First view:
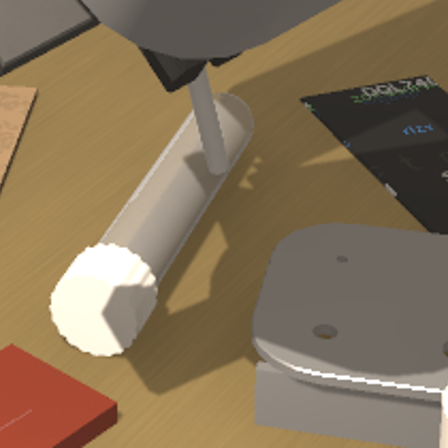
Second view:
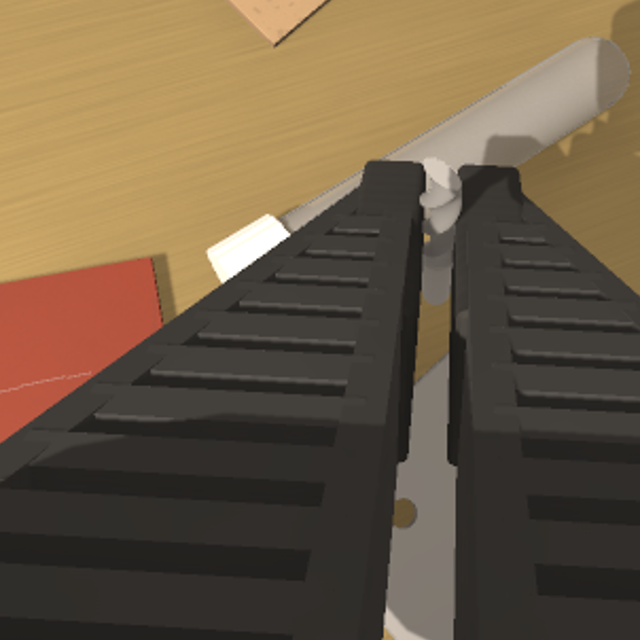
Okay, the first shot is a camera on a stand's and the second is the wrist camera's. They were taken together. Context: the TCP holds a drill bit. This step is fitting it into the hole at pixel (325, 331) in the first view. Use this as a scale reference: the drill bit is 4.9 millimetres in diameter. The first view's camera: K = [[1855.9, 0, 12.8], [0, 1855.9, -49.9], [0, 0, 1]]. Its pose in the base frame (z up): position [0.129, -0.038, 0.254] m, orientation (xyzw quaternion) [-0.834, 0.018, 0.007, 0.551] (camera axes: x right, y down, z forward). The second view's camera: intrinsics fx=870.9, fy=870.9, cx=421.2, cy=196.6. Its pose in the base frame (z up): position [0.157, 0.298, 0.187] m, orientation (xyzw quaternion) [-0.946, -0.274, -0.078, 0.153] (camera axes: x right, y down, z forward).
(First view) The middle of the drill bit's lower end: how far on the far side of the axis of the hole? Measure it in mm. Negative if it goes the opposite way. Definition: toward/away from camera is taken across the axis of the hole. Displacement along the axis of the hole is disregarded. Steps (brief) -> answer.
The first view: leading end at [219, 169], hole at [325, 331]
The second view: leading end at [436, 291], hole at [403, 513]
Let g be the gap along the axis, d the offset away from the first view's camera, and s the offset to the right in the first view
s ≈ -24.5 mm
In the first view it looks 35.1 mm out along the axis: 0.82 g + 0.57 d + 0.02 s = 35.1
In the second view it looks -36.5 mm across the axis (down is positive): -0.96 d + 0.28 s = -36.5
Solving: g = 21.9 mm, d = 30.9 mm
Answer: +30.9
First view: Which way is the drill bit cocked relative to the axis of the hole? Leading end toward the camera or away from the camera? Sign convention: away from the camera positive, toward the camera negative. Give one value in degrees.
+8
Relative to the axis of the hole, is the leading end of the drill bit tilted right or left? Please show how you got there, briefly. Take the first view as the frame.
Leading end at [219, 169]
20 mm back along its center line: [202, 99]
If it were straight, that would be at [220, 92]
The difference has a component of 17.8 px left
At about 4.43 px/mm, that's 17.8 / 4.43 = 4.0 mm
Its tail end leans asin(4.0 / 20) = 12° that way, so its leading end points right
Answer: Right
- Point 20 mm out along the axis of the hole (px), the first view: [328, 253]
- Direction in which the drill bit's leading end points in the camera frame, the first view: [0.25, 0.85, 0.47]
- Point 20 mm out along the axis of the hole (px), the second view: [428, 524]
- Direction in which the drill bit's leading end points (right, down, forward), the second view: [0.01, 0.28, 0.96]
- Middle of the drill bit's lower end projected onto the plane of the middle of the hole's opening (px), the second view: [409, 307]
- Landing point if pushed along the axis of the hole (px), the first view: [218, 250]
